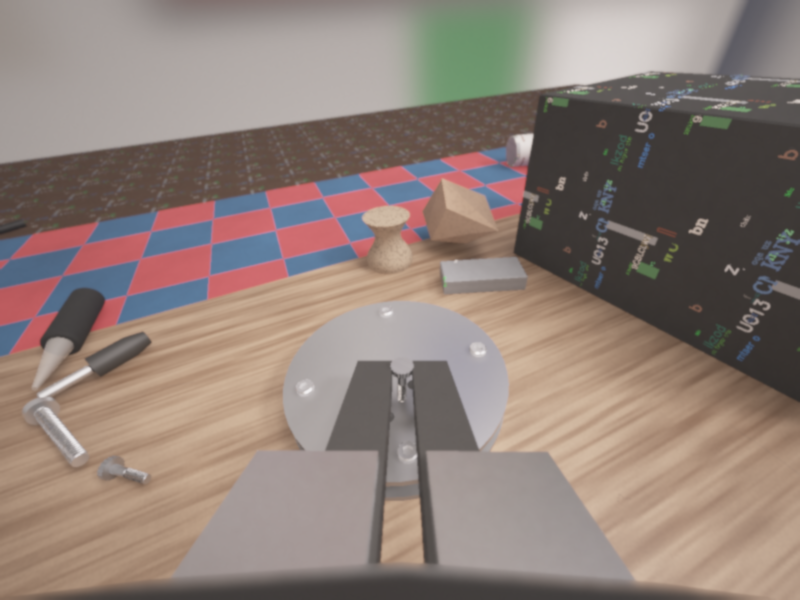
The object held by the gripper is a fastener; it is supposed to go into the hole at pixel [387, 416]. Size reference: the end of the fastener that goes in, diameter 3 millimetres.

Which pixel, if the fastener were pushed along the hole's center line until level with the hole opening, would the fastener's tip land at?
[402, 399]
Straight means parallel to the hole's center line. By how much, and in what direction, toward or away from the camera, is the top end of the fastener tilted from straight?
2° away from the camera
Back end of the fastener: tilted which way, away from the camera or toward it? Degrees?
Away from the camera, 2°
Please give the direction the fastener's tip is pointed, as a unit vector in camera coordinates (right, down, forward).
[0.00, 0.81, 0.58]
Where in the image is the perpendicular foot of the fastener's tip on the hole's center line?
[387, 416]
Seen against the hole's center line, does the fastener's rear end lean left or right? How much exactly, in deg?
right, 3 degrees
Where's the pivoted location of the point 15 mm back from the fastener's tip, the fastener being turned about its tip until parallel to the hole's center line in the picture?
[399, 368]
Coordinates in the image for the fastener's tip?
[402, 398]
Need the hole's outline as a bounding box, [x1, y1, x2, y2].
[381, 411, 394, 422]
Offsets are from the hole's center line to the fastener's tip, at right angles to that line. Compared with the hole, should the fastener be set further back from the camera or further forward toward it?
Further forward
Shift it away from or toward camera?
Toward
